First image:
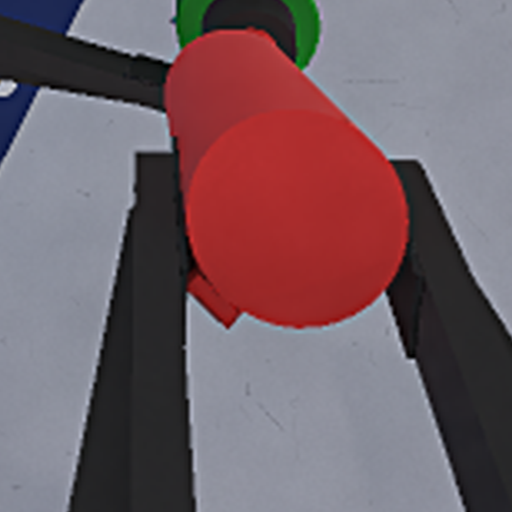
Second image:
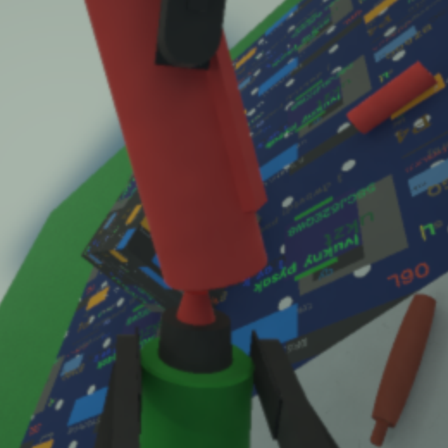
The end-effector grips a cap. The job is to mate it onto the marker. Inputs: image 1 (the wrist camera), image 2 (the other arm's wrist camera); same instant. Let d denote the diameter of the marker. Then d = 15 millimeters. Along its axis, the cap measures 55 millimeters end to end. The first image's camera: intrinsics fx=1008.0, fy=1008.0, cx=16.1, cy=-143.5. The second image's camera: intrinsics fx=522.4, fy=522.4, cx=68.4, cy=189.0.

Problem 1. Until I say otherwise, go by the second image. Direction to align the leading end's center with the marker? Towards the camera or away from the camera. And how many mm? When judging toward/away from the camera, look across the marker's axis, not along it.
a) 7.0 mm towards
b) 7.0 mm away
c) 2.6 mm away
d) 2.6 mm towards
c
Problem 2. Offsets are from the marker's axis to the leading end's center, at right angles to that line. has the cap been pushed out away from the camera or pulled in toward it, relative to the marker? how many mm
pulled in toward the camera, 2.6 mm
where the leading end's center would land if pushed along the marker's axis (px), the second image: [213, 296]
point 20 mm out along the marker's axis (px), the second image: [199, 192]
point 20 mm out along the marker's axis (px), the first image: [267, 134]
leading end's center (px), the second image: [214, 270]
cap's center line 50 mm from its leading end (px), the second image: [144, 12]
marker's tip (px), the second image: [196, 291]
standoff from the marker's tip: 5.4 mm
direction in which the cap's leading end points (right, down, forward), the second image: [0.29, 0.95, 0.13]
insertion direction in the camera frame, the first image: [0.14, -0.24, 0.96]
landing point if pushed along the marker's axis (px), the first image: [230, 80]
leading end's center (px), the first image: [232, 96]
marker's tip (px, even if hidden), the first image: [254, 67]
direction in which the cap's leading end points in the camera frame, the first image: [0.11, 0.04, 0.99]
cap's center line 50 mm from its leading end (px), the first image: [286, 200]
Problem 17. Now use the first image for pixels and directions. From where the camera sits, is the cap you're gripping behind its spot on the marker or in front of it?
Behind
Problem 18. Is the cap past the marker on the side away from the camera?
Yes
